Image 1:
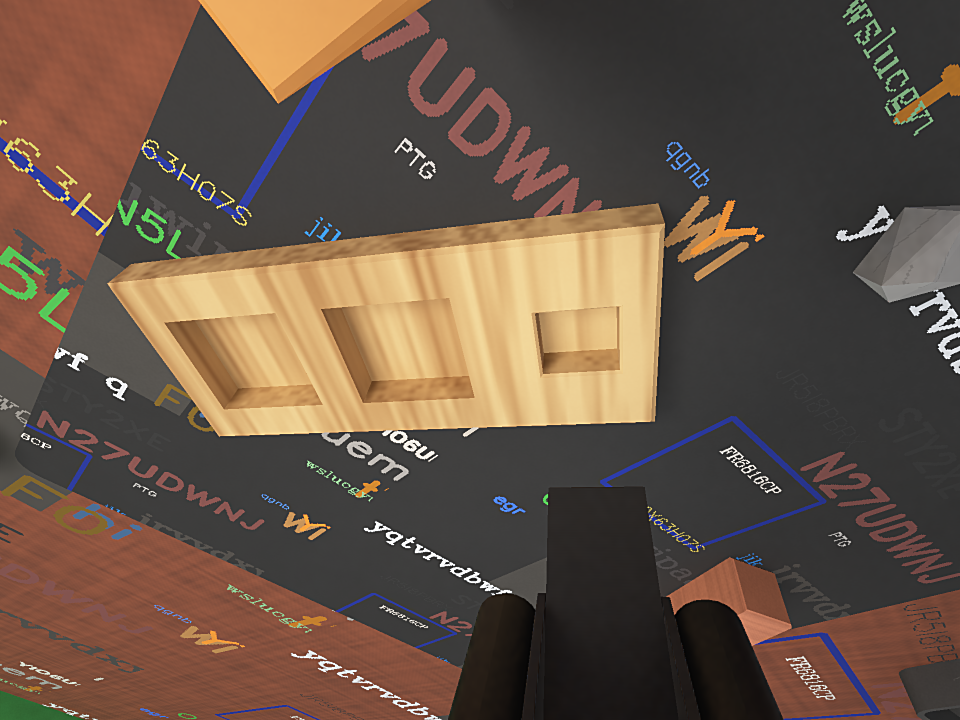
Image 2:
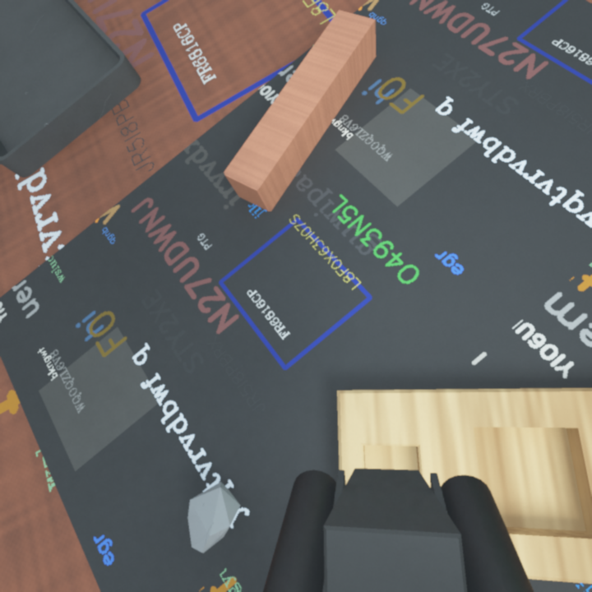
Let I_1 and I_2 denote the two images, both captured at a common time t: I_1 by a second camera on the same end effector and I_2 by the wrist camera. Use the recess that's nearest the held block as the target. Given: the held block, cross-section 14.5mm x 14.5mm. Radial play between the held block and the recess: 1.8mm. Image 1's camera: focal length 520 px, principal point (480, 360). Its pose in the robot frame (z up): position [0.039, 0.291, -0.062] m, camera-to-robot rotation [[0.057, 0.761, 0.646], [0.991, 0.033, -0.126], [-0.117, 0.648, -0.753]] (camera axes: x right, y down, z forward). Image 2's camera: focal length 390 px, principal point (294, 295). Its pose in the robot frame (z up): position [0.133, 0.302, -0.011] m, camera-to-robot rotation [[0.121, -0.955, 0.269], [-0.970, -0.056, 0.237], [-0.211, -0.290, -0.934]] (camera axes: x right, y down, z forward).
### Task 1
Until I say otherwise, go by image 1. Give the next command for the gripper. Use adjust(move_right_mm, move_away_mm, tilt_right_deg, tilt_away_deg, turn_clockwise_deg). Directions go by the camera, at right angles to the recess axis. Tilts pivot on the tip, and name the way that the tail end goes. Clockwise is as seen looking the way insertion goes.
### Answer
adjust(-1.8, 0.3, 0, 0, 0)
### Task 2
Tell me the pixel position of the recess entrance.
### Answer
(578, 344)
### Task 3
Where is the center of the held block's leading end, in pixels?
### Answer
(597, 512)
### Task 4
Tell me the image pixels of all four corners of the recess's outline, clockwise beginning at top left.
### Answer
(534, 315), (619, 308), (620, 371), (542, 375)
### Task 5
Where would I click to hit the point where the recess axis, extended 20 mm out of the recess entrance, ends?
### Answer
(581, 407)
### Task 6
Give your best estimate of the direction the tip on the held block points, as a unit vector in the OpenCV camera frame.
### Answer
[0.12, -0.65, 0.75]
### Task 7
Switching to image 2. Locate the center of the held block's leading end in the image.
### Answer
(388, 503)
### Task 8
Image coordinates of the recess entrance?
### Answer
(392, 475)
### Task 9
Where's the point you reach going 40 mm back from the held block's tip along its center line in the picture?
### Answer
(392, 566)
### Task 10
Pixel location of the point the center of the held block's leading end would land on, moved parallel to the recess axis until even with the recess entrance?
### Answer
(386, 475)
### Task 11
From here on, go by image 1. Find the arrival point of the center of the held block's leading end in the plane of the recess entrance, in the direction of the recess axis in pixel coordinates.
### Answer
(586, 343)
